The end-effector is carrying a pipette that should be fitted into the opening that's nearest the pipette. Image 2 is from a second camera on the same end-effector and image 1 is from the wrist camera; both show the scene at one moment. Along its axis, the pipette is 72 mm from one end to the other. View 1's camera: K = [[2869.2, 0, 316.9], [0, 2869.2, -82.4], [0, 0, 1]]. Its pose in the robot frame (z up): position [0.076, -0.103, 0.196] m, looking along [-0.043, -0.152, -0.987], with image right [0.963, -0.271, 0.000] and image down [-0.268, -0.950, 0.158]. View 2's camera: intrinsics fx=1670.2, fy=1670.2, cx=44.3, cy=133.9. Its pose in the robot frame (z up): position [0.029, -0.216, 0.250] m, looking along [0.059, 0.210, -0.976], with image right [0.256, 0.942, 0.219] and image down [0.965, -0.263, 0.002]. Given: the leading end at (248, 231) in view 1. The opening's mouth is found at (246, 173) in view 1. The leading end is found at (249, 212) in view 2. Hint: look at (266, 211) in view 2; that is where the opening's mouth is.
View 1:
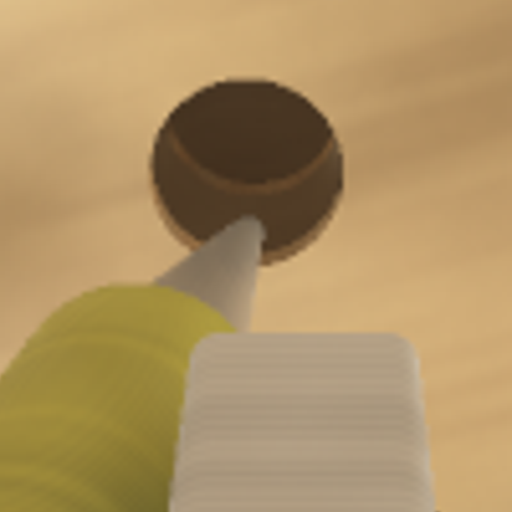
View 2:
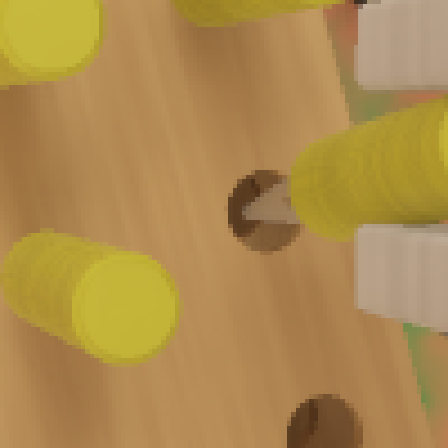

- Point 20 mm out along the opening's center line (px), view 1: (236, 269)
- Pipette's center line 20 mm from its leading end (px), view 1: (185, 335)
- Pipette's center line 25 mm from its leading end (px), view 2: (317, 193)
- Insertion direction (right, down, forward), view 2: [-0.22, 0.00, 0.98]
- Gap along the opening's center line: 1.5 mm
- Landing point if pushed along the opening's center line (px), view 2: (245, 212)
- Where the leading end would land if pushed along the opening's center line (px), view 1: (248, 225)
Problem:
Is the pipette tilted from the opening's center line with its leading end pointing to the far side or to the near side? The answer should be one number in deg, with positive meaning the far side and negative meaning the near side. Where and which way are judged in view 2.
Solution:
1
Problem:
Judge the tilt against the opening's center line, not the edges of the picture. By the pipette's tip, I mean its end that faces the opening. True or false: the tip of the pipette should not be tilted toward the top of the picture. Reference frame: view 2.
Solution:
False
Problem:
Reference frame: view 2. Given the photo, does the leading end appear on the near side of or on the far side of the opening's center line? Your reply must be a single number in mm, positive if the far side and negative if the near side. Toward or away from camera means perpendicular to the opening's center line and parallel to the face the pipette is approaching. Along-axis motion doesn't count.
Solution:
-3.0
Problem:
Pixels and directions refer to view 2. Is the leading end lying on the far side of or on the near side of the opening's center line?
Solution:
Near side
